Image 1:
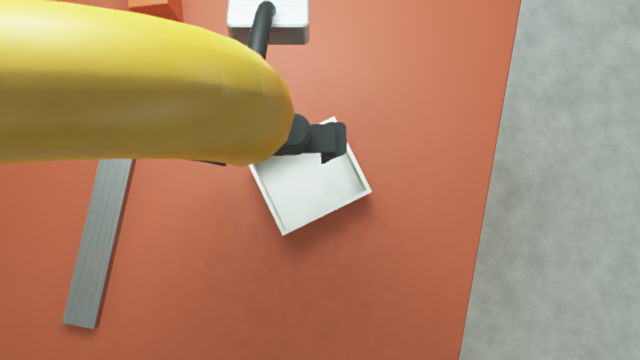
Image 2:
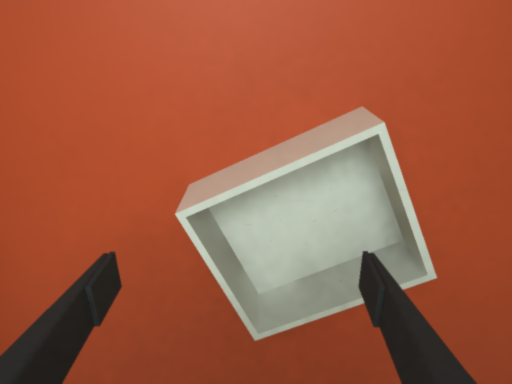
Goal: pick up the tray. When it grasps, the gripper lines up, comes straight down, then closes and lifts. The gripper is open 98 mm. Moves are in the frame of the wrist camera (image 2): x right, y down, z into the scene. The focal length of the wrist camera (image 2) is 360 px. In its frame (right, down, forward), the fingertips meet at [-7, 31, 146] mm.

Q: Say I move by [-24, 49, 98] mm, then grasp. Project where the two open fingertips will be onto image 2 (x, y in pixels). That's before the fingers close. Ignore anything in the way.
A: [137, 309] and [282, 310]

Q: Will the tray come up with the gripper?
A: No.

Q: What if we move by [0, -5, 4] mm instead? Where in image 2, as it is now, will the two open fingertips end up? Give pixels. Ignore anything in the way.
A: [122, 253] and [357, 253]
